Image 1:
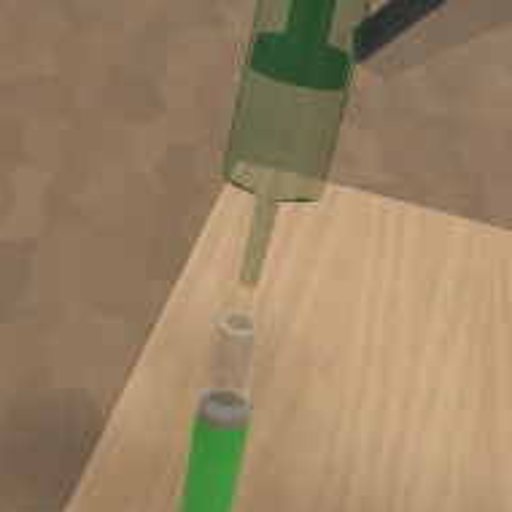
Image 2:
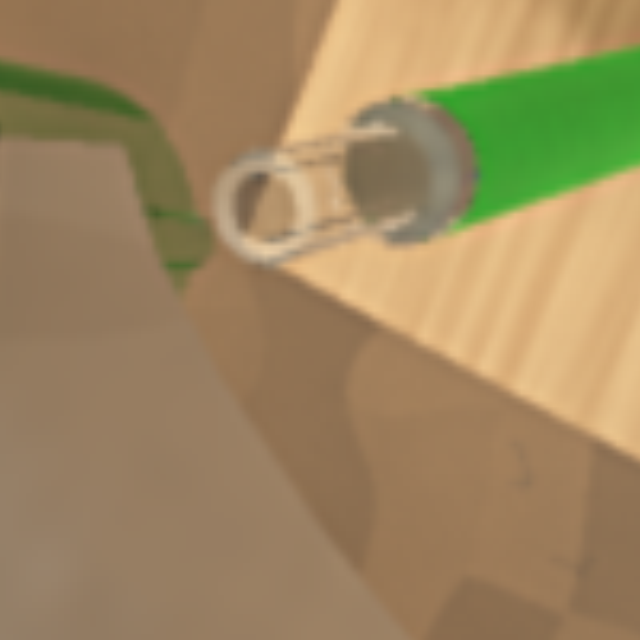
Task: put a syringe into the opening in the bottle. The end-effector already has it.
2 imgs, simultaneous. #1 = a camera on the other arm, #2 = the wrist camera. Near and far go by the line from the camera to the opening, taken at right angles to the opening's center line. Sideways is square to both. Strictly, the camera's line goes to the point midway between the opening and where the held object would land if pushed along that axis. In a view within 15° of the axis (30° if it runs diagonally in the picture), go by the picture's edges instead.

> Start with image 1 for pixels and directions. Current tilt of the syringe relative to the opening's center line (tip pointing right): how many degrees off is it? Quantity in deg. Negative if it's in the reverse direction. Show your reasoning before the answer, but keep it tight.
Tip at (248, 283)
50 mm back along its center line: (301, 55)
If it were straight, that would be at (285, 66)
The difference has a component of 14.5 px right
At about 5.38 px/mm, that's 14.5 / 5.38 = 2.7 mm
Its back end leans asin(2.7 / 50) = 3° that way, so its tip points left
Final answer: -3
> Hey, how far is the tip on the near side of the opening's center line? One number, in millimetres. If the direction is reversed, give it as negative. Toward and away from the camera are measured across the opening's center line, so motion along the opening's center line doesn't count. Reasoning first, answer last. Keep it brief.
Image 1: tip at (248, 283), opening at (239, 322)
Image 2: tip at (189, 242), opening at (264, 208)
Let g be the gap along the axis, d the offset away from image 1's camera, and s the offset to the right in image 1
s ≈ 0.2 mm
In image 1 it looks 8.5 mm out along the axis: 0.78 g + 0.62 d = 8.5
In image 2 it looks 6.0 mm out along the axis: 0.48 g - 0.48 d - 0.73 s = 6.0
Solving: g = 11.7 mm, d = -1.1 mm
Final answer: 1.1
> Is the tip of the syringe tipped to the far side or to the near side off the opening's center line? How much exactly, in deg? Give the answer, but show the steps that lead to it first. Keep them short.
If it were straight, the syringe would be seen about 54° from end-on
It's seen about 65° from end-on
Its back end leans 65 - 54 = 11° to the far side, so its tip points to the near side
Final answer: Near side, 11 degrees
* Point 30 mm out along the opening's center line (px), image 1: (260, 207)
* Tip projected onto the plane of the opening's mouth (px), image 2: (264, 222)
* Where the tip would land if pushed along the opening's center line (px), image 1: (240, 325)
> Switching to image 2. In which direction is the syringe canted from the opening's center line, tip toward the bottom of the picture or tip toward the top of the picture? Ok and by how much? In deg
Can't tell exactly from this view: somewhere between 8 degrees up and 23 degrees down. A closer look or another angle would help.
